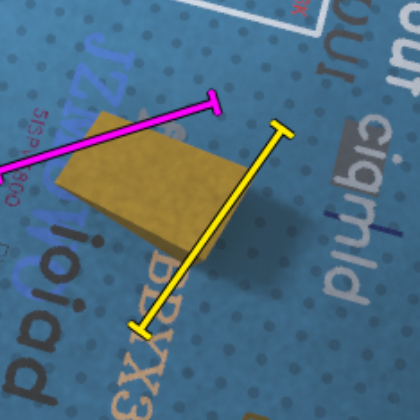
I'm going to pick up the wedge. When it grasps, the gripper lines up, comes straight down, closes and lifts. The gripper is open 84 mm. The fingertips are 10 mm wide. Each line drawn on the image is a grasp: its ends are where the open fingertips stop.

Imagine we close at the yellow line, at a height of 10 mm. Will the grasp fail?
No.
